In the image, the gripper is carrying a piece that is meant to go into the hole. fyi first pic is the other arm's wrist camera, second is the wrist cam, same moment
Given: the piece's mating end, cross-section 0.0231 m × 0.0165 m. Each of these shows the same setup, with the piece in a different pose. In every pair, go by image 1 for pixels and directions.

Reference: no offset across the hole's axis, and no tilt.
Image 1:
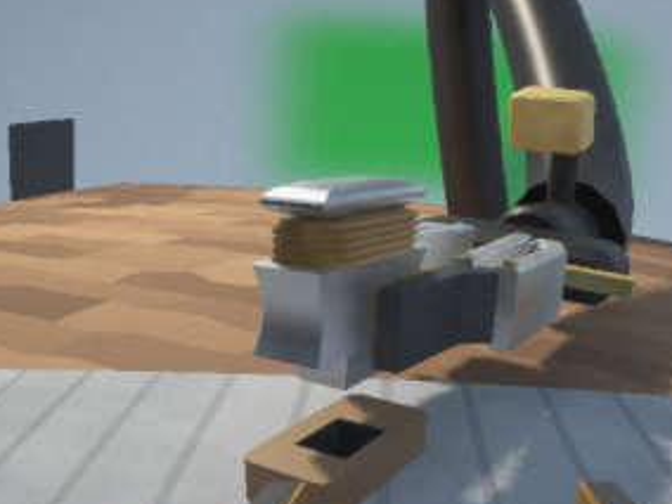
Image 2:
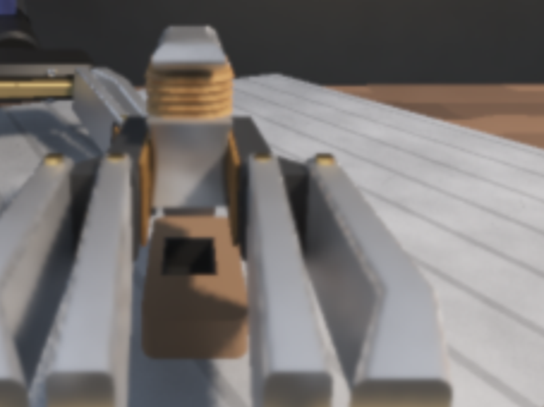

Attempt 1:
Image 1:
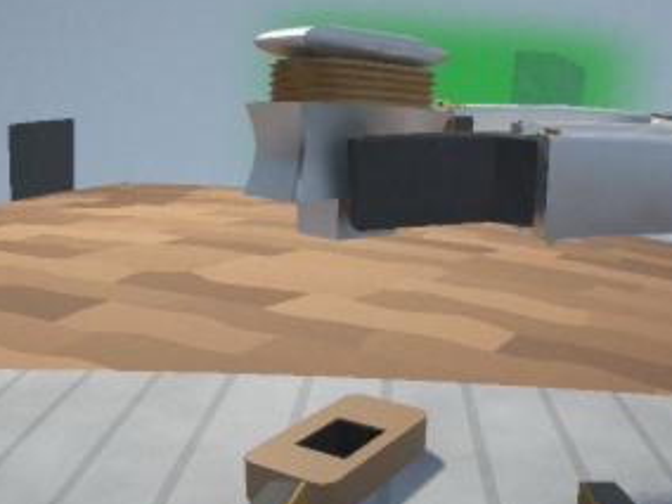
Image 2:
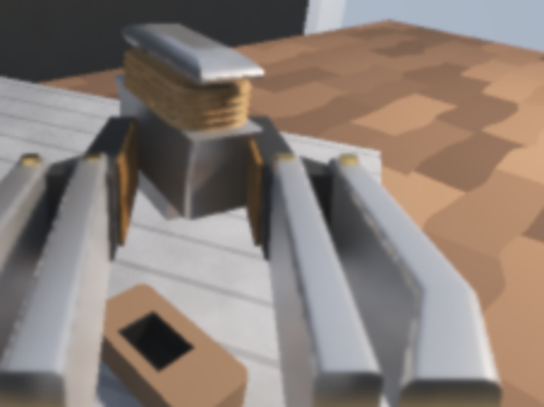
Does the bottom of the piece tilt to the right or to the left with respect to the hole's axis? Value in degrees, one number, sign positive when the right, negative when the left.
0
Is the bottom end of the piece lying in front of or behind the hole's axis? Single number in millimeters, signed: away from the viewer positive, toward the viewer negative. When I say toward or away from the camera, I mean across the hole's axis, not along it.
+2.3
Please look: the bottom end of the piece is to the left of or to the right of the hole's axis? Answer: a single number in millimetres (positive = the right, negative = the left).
-0.2
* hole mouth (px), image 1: (341, 437)

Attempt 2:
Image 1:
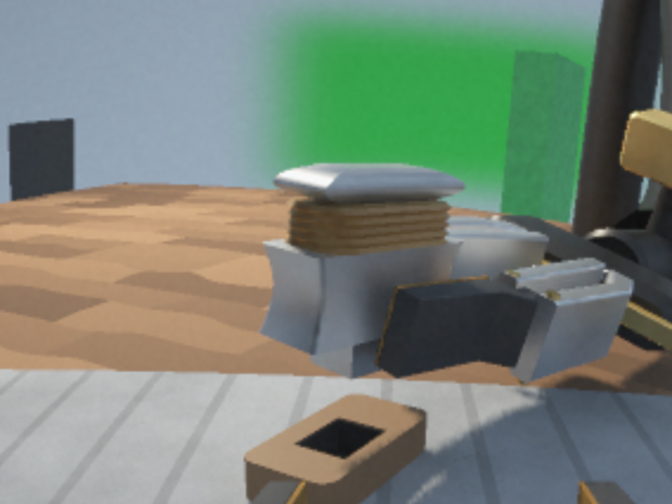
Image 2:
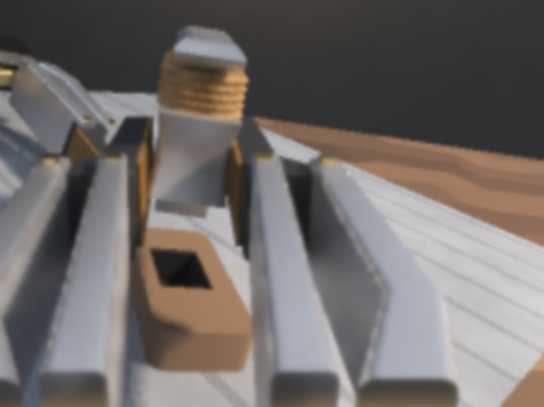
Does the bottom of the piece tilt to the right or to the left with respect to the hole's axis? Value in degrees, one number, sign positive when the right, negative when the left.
-2
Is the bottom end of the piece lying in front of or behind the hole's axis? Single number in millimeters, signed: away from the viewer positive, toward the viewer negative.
-2.4
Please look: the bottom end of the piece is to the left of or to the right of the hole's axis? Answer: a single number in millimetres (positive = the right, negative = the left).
+4.5
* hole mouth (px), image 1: (341, 437)

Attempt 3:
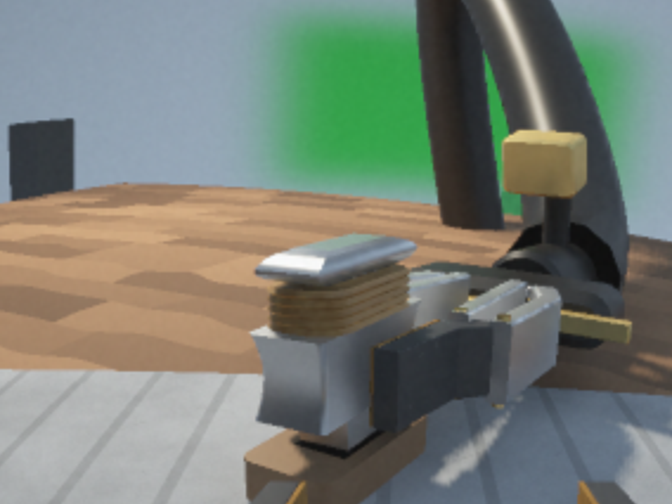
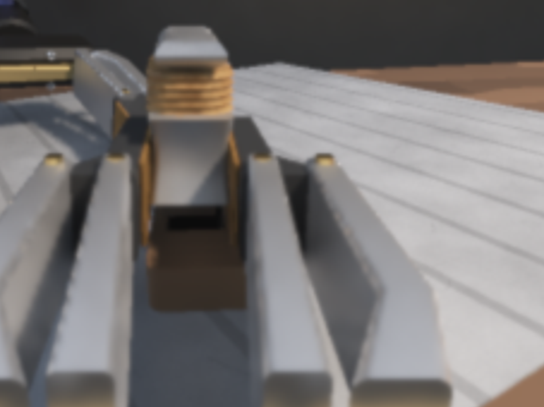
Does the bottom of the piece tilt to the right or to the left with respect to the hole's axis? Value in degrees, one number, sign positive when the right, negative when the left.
+2
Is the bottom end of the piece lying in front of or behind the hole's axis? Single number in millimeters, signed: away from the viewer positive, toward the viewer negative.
-3.0
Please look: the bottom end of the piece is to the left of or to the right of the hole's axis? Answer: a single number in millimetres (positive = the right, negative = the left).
+0.7
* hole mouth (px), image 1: (341, 437)

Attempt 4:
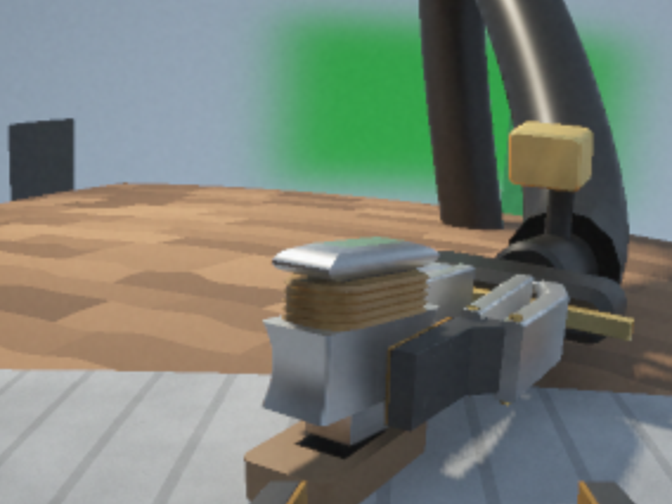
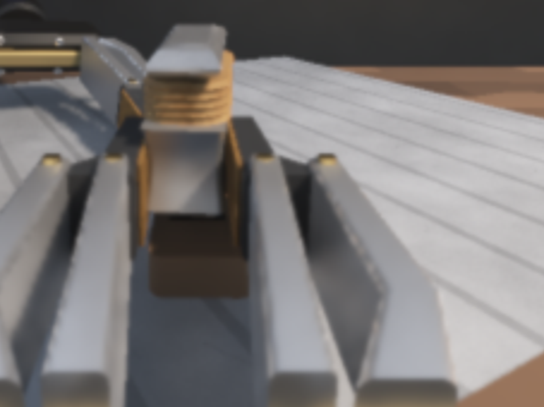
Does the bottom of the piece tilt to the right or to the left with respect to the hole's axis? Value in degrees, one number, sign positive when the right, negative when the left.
-2
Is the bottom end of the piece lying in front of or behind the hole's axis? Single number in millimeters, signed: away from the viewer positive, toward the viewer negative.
+1.3
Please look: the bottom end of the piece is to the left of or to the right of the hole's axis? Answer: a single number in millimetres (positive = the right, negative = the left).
+2.6
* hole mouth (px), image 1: (341, 437)
